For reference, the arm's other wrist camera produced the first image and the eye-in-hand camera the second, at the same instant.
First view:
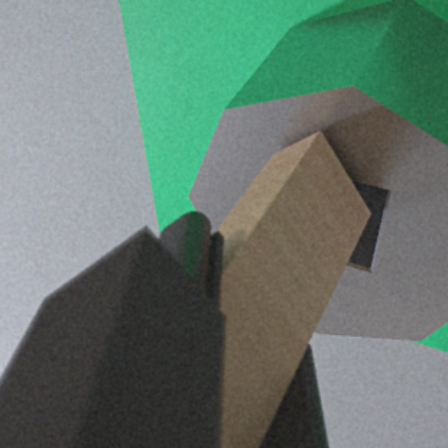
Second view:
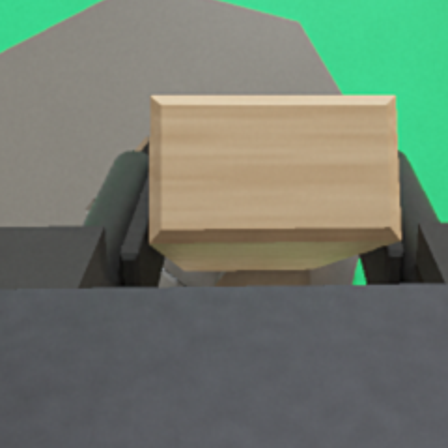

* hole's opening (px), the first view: [345, 225]
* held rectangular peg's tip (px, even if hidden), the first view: [323, 181]
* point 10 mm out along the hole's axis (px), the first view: [332, 250]
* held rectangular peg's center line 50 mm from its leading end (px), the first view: [239, 320]
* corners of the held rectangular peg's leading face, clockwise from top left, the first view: [281, 153], [320, 134], [365, 208], [326, 222]
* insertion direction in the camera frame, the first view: [0.42, -0.72, 0.55]
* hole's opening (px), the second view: [173, 217]
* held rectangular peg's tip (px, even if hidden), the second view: [248, 232]
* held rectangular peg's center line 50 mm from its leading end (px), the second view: [260, 204]
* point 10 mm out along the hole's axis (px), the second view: [166, 210]
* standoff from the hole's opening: 1.5 mm
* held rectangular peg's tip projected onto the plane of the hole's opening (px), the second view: [248, 233]
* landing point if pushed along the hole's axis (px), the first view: [325, 177]

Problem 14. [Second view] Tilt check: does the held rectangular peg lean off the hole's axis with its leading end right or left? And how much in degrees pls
left, 3°

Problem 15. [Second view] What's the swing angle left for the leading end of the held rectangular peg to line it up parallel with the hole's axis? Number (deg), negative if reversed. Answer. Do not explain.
-3

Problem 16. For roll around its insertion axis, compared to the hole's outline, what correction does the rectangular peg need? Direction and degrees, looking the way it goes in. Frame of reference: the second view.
Clockwise 39°

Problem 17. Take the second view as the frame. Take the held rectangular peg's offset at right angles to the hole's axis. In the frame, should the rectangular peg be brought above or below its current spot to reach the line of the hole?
Above

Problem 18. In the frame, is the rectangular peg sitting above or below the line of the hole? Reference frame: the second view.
Below
